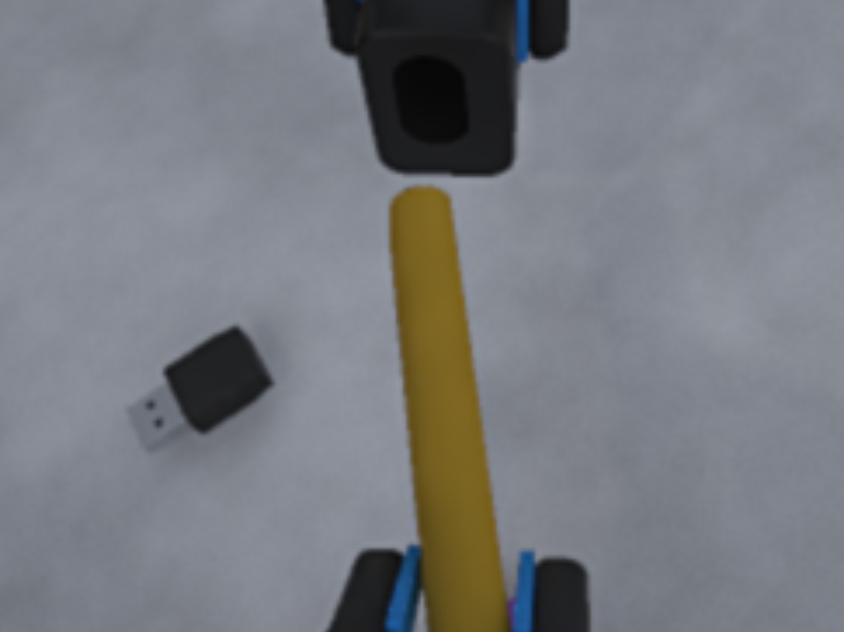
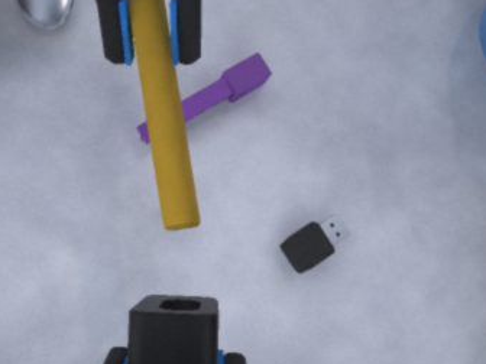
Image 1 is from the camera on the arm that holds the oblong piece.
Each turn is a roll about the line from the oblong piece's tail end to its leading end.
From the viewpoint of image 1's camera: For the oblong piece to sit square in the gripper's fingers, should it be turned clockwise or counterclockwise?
counterclockwise
